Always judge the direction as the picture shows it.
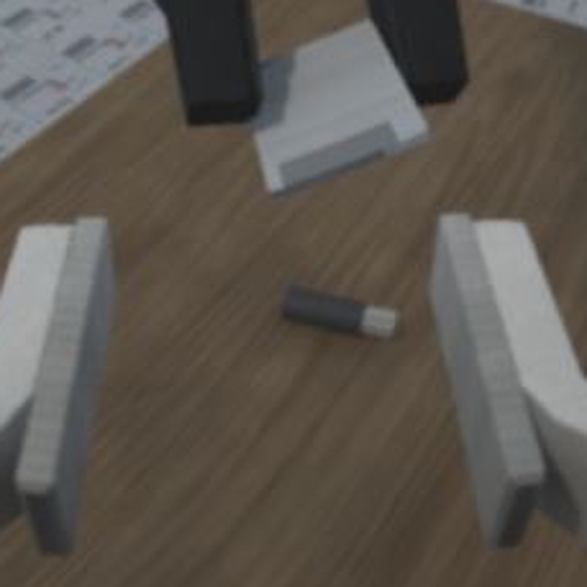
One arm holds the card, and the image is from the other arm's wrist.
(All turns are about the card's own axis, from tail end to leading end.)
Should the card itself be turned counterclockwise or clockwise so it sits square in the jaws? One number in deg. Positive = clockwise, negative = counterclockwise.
+21
